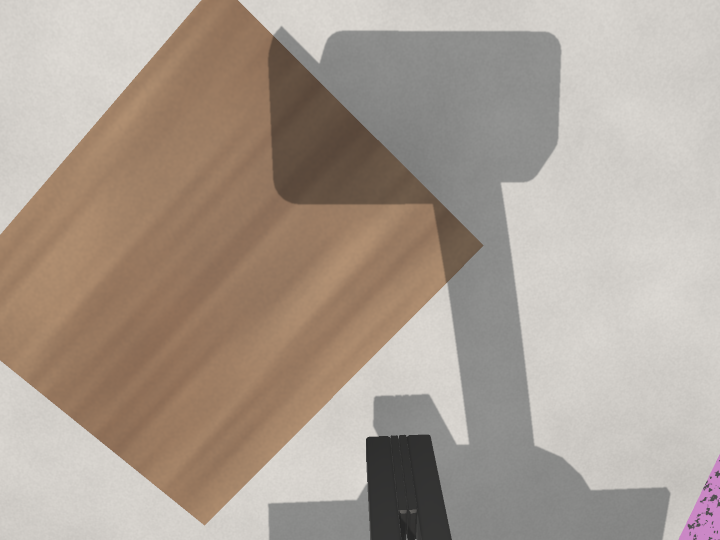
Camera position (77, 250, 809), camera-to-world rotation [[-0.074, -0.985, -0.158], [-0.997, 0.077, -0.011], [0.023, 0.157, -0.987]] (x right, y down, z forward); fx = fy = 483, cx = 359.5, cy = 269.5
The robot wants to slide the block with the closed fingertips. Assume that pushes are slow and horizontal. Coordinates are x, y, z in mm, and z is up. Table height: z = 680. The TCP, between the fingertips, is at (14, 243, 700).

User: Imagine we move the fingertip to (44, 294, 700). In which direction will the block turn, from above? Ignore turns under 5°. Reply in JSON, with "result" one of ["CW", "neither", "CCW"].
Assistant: {"result": "CW"}

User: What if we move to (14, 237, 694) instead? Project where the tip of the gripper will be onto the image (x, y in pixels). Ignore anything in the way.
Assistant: (418, 435)

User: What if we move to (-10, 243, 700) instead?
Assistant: (403, 538)
